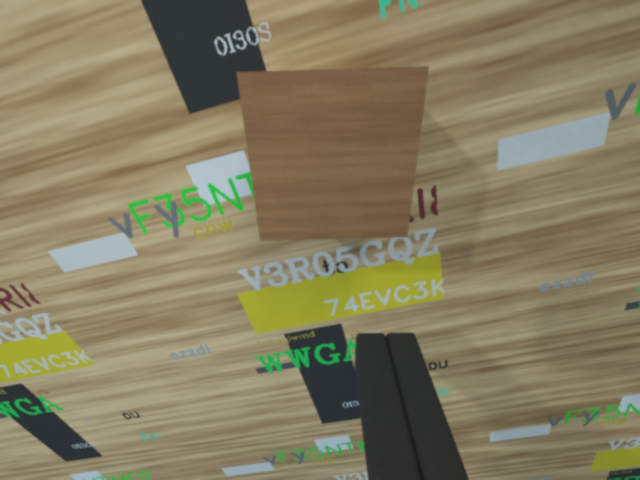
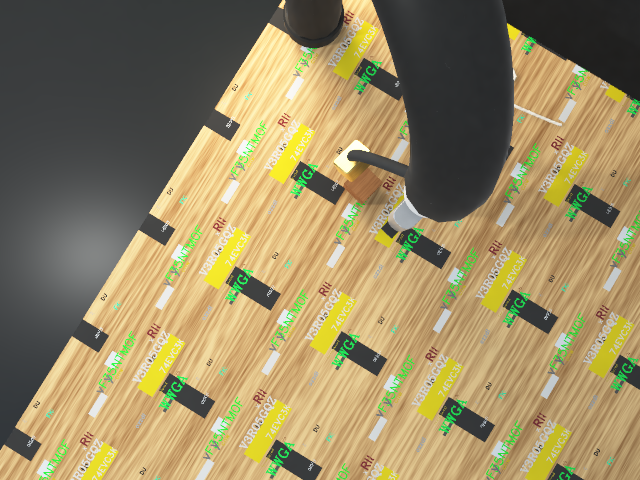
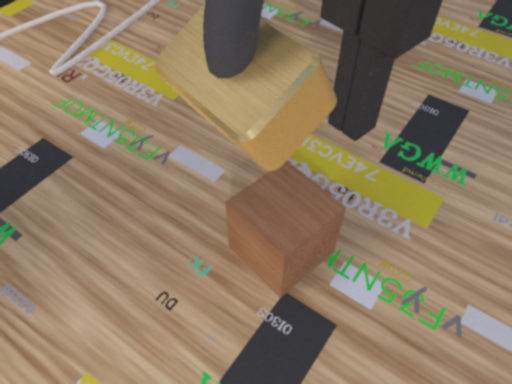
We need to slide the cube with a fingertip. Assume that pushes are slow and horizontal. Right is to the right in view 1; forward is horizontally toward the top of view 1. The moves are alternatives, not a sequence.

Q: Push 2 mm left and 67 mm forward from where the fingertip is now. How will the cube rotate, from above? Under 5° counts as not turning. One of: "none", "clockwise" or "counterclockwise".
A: counterclockwise

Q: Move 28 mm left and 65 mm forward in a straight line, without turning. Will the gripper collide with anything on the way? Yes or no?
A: Yes

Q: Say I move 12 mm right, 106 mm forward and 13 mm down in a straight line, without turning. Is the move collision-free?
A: No.
